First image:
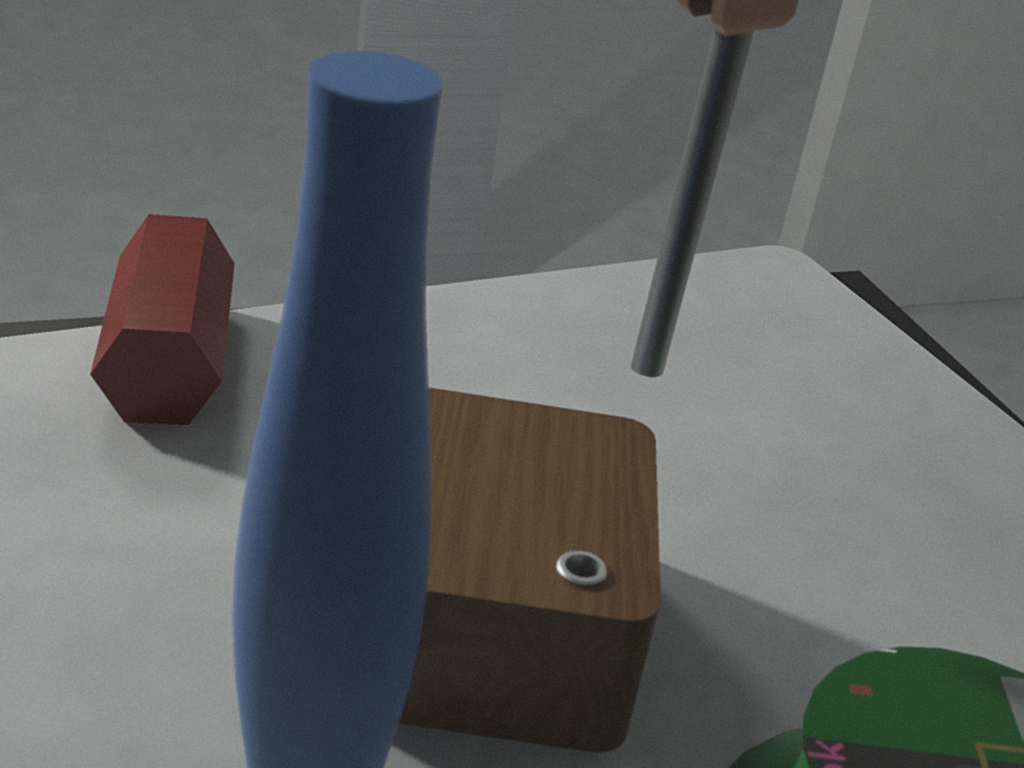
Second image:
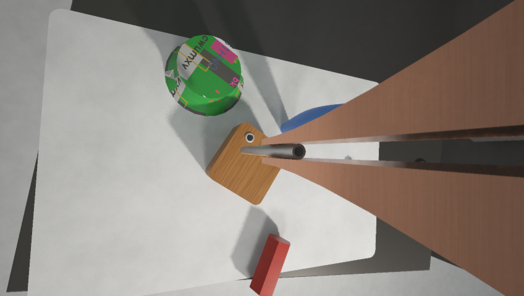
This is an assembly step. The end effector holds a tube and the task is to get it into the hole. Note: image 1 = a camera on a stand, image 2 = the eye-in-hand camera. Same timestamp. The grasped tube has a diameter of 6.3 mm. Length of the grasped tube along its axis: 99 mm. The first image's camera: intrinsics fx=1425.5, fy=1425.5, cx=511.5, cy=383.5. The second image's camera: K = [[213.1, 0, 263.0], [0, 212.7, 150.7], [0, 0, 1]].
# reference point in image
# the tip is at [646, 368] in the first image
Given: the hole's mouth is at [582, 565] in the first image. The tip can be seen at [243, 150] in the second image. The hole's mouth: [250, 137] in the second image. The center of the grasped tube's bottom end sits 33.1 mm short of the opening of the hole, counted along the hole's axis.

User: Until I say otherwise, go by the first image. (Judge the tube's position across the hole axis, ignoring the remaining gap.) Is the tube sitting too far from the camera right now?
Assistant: Yes

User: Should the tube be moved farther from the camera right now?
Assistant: No

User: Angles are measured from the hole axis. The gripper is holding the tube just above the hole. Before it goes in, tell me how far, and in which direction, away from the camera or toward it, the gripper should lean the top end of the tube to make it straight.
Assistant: 2.8 degrees, toward the camera

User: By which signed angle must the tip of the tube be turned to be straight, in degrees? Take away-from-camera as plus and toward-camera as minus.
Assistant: +2.8°

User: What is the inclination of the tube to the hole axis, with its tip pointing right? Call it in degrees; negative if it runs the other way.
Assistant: -1.7
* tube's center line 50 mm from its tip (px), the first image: [711, 117]
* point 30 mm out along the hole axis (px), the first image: [610, 436]
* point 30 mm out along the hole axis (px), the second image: [260, 135]
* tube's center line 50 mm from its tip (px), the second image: [261, 150]
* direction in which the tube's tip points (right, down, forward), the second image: [-0.31, -0.01, 0.95]
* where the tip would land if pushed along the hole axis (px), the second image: [234, 150]
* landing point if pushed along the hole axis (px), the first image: [616, 507]

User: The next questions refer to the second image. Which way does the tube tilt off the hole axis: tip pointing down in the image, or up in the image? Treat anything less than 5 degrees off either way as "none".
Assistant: none
